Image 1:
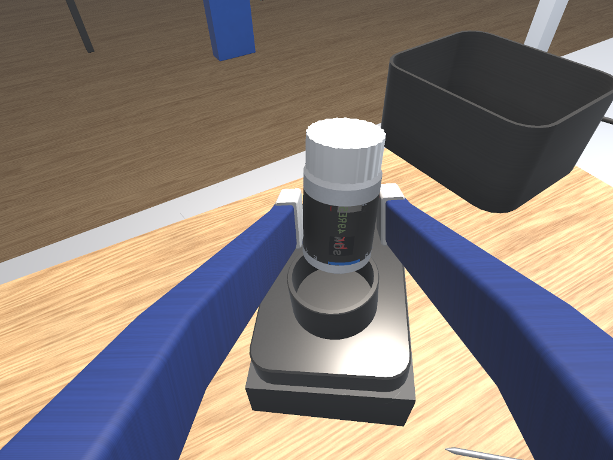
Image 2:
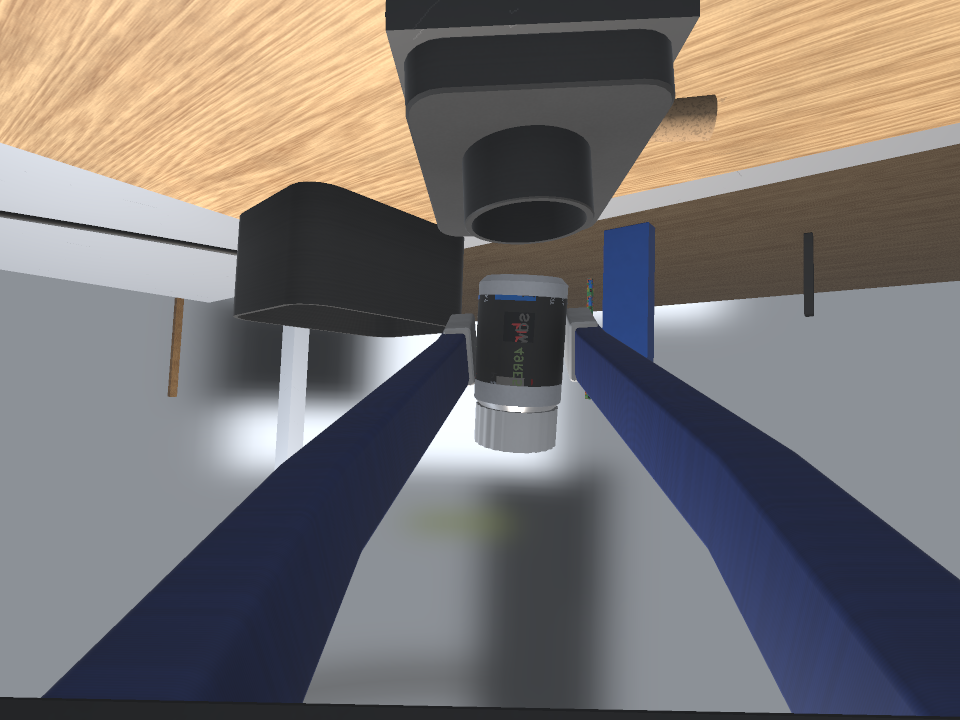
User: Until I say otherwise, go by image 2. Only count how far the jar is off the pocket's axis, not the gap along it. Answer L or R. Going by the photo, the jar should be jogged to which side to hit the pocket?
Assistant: R
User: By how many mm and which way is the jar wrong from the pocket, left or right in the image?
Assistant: 2.2 mm left
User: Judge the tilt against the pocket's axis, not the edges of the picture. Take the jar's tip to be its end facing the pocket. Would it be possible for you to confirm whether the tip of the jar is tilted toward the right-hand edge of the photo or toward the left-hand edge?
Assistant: It is tilted toward the right-hand edge.
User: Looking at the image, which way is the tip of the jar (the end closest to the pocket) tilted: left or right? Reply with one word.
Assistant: right
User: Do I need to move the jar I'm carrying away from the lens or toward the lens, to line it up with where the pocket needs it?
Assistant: I need to move it away from the lens.
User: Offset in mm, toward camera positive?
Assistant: 3.5 mm
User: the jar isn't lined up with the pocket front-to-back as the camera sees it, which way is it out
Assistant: forward, toward the camera
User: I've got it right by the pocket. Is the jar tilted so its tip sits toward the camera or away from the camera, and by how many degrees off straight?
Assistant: Tip toward the camera, 9°
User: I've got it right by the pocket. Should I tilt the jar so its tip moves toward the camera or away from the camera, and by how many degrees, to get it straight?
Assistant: Tip away from the camera, 9°
